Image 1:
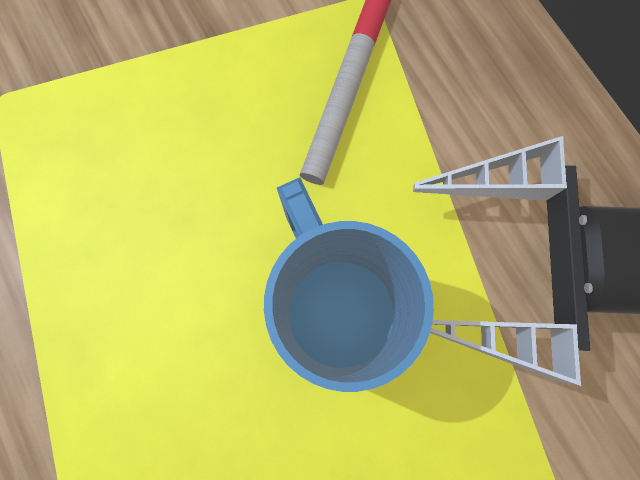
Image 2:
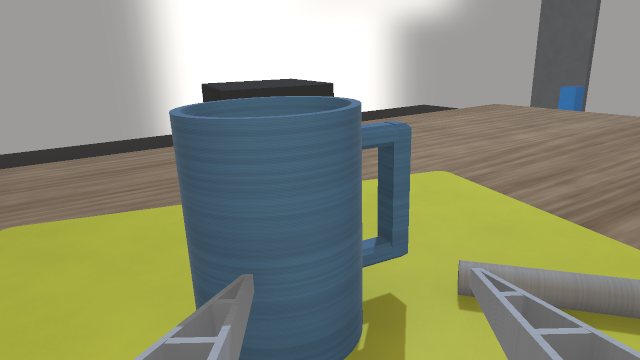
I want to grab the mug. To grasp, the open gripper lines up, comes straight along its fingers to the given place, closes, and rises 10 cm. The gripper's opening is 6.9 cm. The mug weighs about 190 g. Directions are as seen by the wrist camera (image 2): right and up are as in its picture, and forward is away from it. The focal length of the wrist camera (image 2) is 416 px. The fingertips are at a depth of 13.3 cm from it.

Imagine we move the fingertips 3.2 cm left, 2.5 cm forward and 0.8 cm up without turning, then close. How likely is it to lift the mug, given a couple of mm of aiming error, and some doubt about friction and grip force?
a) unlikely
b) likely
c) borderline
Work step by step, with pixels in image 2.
Open fingertips: (180, 245) and (362, 240)
Their height above the table: 4.3 cm
Way in: clear.
The fingers overlap it by 2.4 cm from their tips.
Width at the pads: 6.3 cm
Once gripped, the pads press on it about 20° from head-on.
Weight: about 190 g
Center of mass: (291, 232)
The pads can hold that.
Answer: b

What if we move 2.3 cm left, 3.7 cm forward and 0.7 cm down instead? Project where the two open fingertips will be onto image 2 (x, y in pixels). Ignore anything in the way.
(212, 277) and (381, 273)

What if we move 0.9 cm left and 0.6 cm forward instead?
(228, 278) and (435, 273)

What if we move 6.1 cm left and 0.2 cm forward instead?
(66, 281) and (278, 275)

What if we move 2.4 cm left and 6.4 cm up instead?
(177, 82) and (393, 74)

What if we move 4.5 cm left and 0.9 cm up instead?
(114, 253) and (329, 247)
